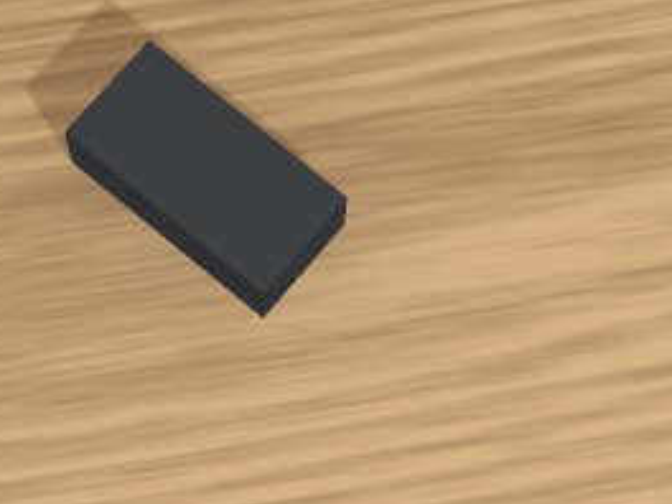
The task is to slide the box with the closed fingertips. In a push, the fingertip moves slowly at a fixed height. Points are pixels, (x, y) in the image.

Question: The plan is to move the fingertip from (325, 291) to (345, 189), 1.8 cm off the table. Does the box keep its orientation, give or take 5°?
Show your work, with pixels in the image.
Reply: In the image, it goes mostly up.
The center of mass is at (206, 178). Projected to the push's height, it's at (205, 172).
The push's line passes right of the center of mass.
Pushing up, right of the center of mass, turns it counterclockwise.
Answer: No.
